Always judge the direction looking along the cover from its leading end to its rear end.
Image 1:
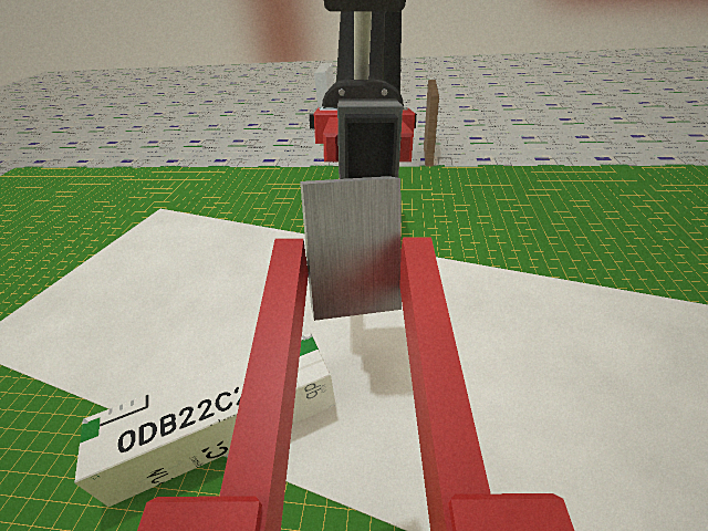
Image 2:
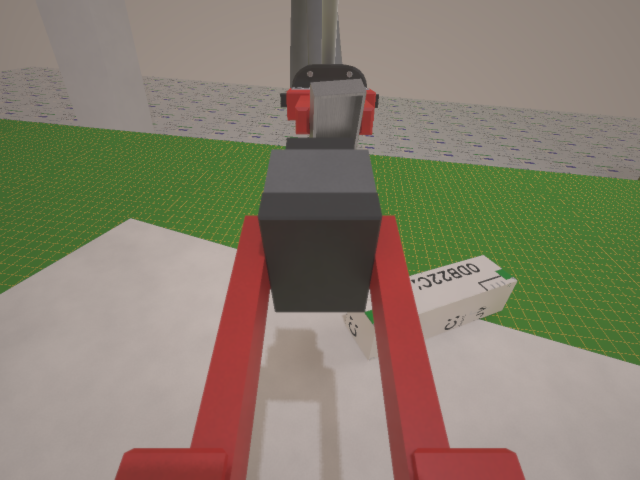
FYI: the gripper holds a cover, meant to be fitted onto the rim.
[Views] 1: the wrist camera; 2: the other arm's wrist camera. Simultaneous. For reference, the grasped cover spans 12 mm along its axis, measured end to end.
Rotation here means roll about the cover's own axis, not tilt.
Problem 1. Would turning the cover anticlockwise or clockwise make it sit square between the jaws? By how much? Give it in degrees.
Anticlockwise, 2°
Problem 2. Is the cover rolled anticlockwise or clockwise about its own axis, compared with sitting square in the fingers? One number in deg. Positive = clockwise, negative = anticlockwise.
2
